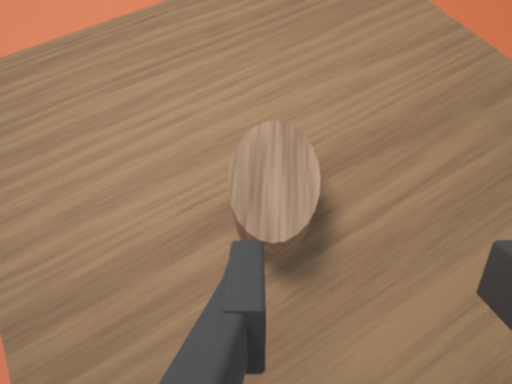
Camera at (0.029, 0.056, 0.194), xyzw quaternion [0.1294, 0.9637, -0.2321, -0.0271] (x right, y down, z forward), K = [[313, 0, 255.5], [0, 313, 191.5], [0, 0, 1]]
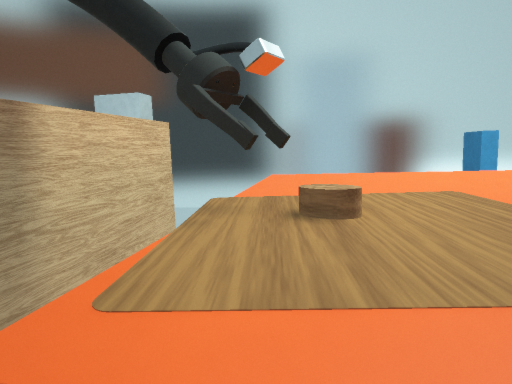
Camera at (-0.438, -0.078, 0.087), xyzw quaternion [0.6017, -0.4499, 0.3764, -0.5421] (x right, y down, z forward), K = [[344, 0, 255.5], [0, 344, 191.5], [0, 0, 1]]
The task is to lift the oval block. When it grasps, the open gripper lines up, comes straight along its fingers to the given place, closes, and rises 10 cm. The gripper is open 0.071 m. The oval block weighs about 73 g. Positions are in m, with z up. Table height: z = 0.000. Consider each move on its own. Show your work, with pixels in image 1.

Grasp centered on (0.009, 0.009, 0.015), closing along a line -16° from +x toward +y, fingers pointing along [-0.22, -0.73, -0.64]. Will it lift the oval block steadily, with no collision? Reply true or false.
Open fingertips: (210, 253) and (332, 255)
Their height above the table: 0.015 m
Way in: clear.
The fingers overlap it by 0.007 m from their tips.
They meet a corner or a slope.
That's too steep for friction to hold.
Answer: false

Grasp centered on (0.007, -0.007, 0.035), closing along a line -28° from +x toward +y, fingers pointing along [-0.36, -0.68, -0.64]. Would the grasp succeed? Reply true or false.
Open fingertips: (206, 203) and (332, 228)
Their height above the table: 0.035 m
Way in: clear.
The fingers overlap it by 0.011 m from their tips.
They meet a corner or a slope.
That's too steep for friction to hold.
Answer: false

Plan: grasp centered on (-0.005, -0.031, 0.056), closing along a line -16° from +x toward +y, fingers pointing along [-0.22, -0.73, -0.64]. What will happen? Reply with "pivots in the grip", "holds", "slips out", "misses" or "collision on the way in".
Open fingertips: (211, 153) and (345, 155)
Their height above the table: 0.056 m
Way in: clear.
Between the pads: nothing. They close 0.017 m to the side of it.
Answer: misses

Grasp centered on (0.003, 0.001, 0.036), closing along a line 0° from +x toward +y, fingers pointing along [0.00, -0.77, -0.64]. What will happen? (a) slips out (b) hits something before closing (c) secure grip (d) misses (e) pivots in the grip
Open fingertips: (214, 241) and (341, 209)
Their height above the table: 0.036 m
Way in: clear.
The fingers overlap it by 0.006 m from their tips.
They meet a corner or a slope.
That's too steep for friction to hold.
Answer: a
